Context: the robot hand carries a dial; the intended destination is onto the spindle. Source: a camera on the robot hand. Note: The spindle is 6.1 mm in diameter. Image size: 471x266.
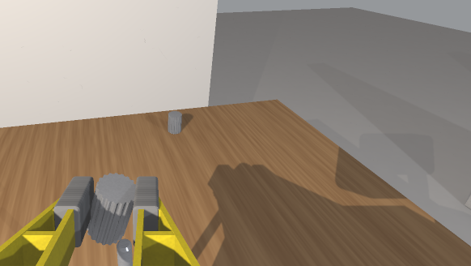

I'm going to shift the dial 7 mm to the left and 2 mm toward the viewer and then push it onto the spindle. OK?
Not yet. That move goes the wrong way. Swing the dial's top 15° to the left and 3° away from the viewer, pivoting on its bottom. Shift the dial 7 mm to the right and 2 mm toward the viewer. Then push it straight on.
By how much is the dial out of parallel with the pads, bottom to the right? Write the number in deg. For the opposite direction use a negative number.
-16
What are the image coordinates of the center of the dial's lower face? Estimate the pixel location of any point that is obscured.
(105, 228)
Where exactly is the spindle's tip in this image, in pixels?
(124, 243)
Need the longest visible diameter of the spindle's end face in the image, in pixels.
10 px
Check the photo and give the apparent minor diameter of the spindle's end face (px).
9 px
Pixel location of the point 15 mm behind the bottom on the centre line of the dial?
(113, 200)
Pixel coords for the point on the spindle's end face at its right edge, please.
(129, 242)
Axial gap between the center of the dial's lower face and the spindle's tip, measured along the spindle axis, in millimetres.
7 mm
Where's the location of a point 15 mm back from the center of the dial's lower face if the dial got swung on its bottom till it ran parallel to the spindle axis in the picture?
(102, 199)
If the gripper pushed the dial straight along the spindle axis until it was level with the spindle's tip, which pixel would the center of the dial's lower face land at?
(107, 241)
